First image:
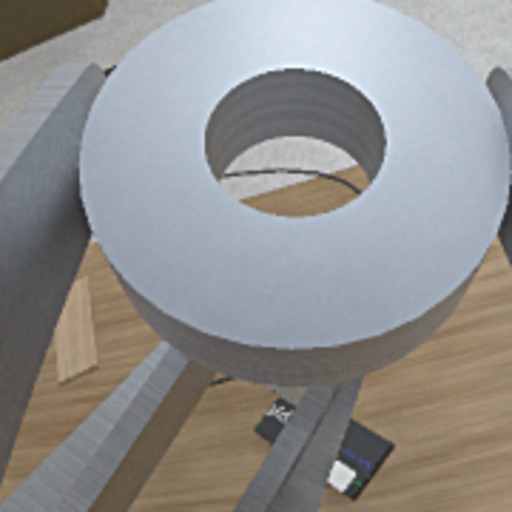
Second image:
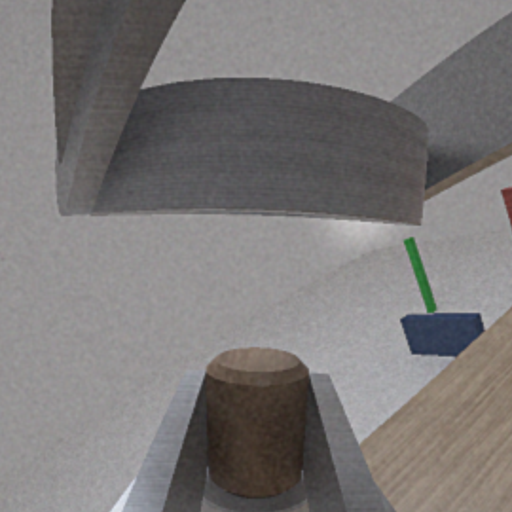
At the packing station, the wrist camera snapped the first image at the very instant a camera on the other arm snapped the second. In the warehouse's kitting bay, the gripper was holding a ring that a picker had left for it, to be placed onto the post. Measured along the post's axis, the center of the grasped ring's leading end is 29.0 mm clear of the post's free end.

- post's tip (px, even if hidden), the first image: [318, 259]
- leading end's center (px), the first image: [295, 201]
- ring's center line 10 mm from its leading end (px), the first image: [295, 164]
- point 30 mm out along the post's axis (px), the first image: [323, 173]
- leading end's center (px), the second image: [255, 213]
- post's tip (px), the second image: [257, 358]
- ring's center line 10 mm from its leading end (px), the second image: [258, 159]
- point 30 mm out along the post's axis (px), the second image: [263, 209]
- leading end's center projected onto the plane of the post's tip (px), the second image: [249, 367]
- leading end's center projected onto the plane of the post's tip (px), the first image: [295, 279]
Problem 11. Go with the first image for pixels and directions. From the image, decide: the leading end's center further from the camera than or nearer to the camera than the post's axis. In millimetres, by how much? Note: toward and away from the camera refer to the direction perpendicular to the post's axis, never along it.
5 mm nearer
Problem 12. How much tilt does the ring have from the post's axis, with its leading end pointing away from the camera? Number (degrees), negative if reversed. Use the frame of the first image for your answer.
0
